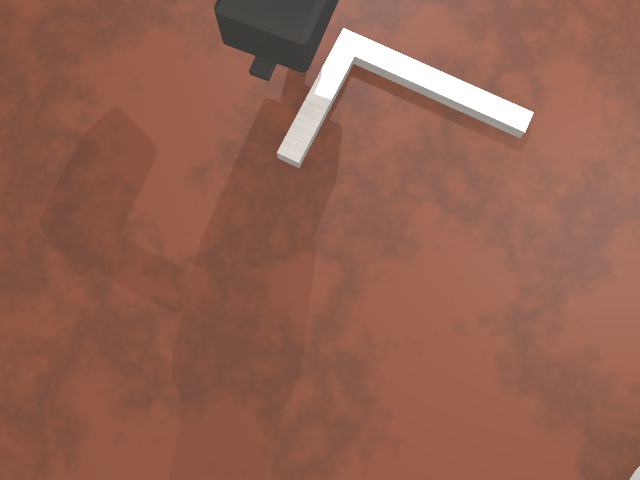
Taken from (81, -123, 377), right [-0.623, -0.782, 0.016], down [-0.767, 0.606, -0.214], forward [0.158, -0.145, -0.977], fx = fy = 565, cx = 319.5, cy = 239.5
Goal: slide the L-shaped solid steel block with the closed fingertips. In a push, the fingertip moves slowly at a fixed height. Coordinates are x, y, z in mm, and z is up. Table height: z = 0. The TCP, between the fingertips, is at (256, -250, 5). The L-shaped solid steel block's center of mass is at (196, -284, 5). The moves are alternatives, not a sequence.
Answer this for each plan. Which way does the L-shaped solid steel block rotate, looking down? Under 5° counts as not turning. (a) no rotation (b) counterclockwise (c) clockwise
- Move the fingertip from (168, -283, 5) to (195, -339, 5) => b
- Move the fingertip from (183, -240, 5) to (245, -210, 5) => c
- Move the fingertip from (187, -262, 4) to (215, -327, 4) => a
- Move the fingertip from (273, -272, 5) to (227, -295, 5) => c
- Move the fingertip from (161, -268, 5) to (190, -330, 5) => b
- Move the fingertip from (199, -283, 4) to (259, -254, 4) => a
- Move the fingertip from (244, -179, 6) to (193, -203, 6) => b
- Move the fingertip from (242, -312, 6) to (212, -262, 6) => b
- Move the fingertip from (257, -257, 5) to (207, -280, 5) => a
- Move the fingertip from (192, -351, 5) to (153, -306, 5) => c
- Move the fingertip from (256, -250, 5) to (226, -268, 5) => a
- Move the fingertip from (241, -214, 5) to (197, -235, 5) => b
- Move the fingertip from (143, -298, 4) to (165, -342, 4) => b
